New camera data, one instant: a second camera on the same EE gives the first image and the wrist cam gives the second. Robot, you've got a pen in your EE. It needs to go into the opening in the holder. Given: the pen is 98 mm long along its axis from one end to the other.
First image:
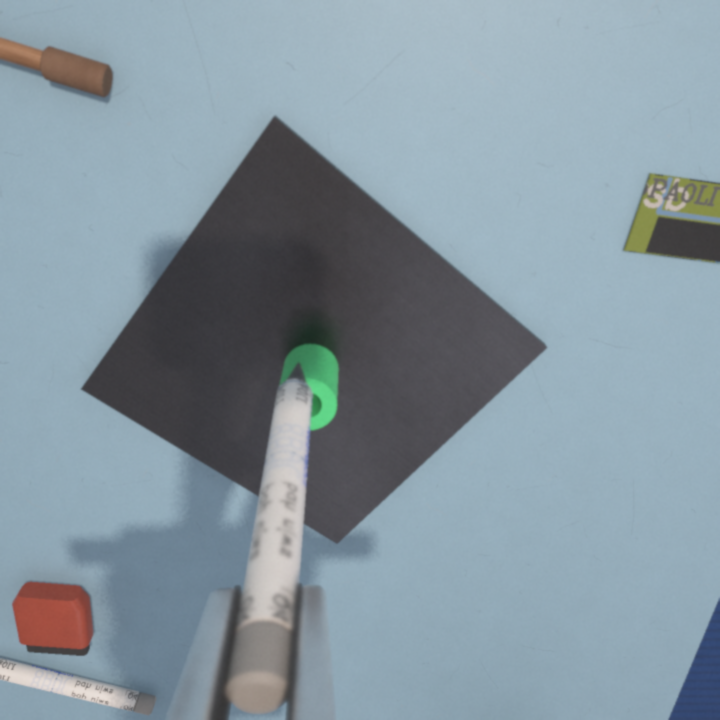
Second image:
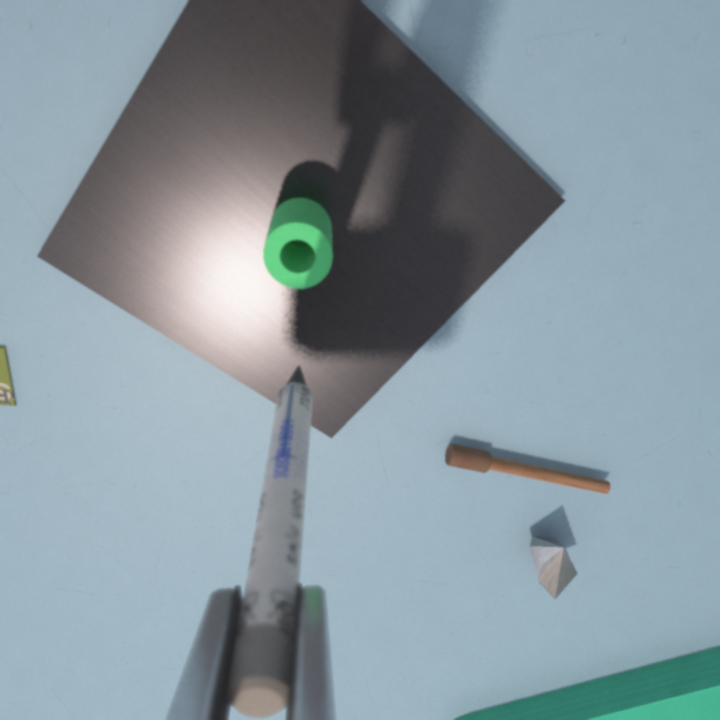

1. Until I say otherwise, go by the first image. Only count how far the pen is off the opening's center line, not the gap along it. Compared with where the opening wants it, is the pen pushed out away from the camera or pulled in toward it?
Pulled in

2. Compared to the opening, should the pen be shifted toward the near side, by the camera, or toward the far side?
Toward the far side, 25.6 mm.

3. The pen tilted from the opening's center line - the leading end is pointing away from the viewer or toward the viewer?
Toward

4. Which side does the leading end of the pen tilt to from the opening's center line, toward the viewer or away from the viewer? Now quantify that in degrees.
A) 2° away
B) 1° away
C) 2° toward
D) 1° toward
C
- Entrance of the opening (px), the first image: (306, 404)
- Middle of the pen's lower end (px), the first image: (298, 363)
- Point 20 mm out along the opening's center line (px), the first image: (302, 438)
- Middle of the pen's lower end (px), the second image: (298, 367)
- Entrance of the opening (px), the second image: (297, 256)
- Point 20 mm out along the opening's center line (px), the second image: (294, 283)
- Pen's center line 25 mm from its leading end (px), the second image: (293, 415)
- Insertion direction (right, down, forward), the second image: [-0.05, -0.51, 0.86]
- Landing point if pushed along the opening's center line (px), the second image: (301, 334)
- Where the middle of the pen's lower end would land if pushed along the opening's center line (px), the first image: (303, 334)

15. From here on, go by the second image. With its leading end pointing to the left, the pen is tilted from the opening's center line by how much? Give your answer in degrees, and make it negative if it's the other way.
-1

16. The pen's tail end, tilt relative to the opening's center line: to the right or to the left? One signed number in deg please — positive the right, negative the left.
-1
